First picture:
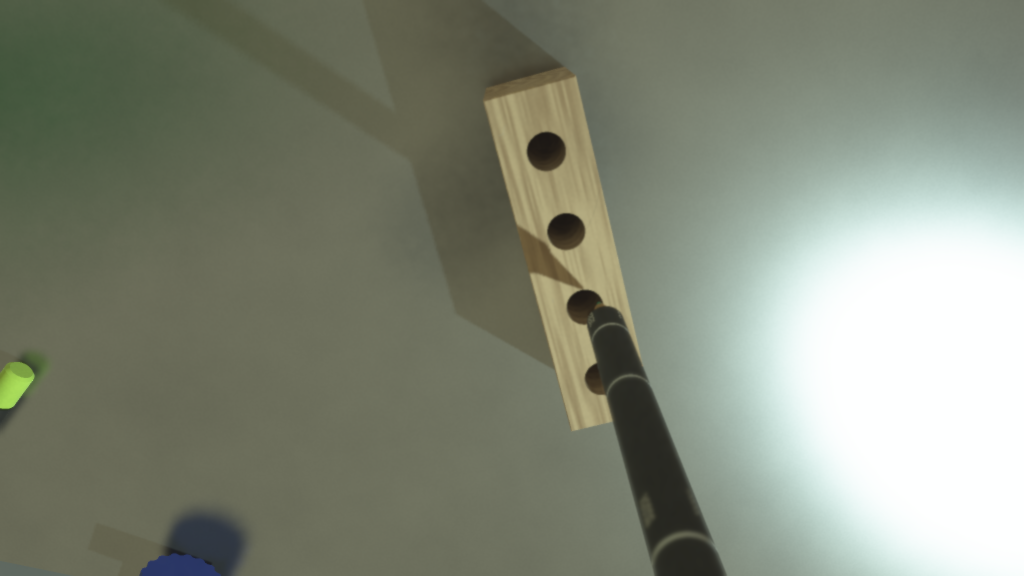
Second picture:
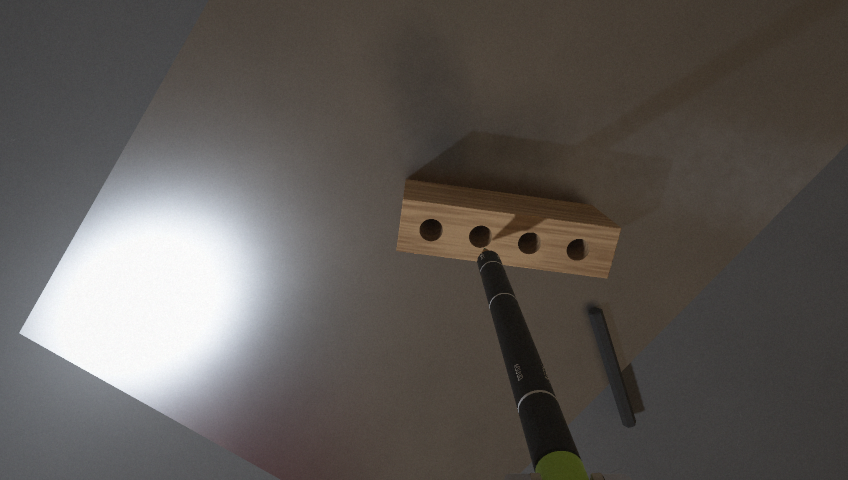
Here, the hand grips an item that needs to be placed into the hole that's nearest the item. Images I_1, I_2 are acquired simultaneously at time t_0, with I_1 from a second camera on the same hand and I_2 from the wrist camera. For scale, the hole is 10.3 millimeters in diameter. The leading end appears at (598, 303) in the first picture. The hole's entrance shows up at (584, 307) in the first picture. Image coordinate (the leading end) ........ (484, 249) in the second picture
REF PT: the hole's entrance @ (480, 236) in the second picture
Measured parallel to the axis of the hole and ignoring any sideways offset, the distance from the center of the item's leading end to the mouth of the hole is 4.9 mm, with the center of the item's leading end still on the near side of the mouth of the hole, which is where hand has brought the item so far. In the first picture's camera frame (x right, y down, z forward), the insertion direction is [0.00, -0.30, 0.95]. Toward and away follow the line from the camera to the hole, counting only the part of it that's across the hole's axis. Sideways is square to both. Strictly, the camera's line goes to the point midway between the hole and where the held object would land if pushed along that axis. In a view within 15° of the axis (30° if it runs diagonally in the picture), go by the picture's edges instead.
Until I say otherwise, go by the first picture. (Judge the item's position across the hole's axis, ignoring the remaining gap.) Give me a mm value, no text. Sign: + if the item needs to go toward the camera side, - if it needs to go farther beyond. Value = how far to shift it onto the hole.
-1.6
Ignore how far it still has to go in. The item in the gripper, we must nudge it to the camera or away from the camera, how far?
Away from the camera, 1.6 mm.
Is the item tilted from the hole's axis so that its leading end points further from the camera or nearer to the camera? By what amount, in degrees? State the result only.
0 degrees
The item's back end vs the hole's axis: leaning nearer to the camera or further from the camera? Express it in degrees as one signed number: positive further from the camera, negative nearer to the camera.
0
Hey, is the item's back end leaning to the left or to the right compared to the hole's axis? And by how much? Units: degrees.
0 degrees
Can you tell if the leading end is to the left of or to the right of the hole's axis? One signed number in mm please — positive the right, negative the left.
3.9
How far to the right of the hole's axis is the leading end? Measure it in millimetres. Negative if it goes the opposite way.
3.9
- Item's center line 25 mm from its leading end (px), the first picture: (610, 337)
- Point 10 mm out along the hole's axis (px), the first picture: (588, 319)
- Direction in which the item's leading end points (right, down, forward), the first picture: [0.00, -0.31, 0.95]
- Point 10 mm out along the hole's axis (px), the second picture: (483, 244)
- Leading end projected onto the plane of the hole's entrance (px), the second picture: (483, 245)
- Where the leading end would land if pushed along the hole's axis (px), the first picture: (596, 297)
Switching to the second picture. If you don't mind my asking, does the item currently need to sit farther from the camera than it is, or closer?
closer
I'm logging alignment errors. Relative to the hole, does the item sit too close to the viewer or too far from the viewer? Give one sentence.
It sits too far from the viewer.
